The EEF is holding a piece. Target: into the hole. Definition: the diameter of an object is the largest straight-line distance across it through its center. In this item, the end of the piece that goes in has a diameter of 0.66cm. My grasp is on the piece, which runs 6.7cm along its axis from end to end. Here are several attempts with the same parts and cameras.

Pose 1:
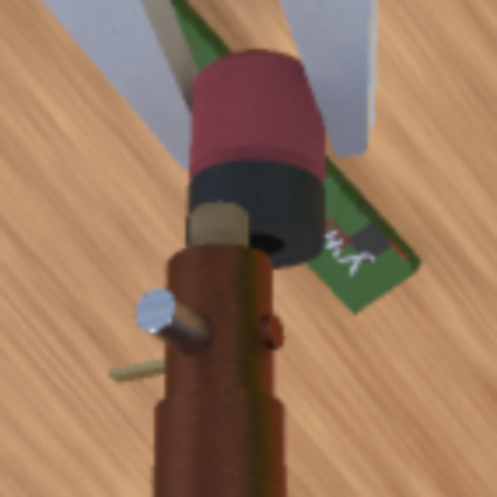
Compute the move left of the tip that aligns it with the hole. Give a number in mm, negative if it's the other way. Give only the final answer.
-4.4
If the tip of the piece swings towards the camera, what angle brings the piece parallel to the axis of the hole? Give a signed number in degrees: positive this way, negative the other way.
2.5
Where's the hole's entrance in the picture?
[255, 244]
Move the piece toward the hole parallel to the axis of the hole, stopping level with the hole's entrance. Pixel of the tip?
[219, 204]
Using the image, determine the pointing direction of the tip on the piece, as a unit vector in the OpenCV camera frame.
[-0.03, -0.91, 0.41]

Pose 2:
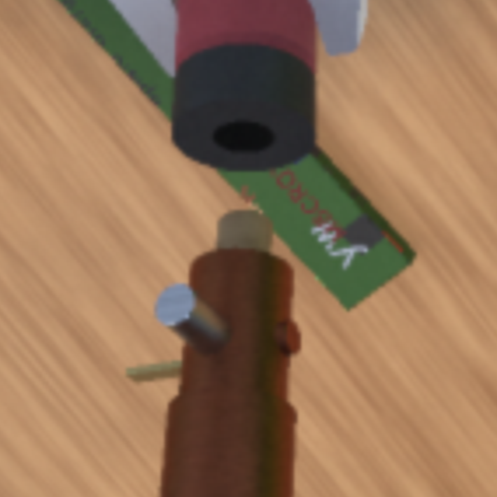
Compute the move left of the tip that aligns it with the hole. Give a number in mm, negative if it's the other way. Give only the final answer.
0.4
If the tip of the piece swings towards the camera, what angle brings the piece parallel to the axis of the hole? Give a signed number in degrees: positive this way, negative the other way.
2.4
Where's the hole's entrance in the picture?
[243, 137]
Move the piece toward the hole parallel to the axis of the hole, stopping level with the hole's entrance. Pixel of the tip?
[247, 146]
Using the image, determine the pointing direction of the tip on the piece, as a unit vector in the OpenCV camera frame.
[0.04, -0.88, 0.46]
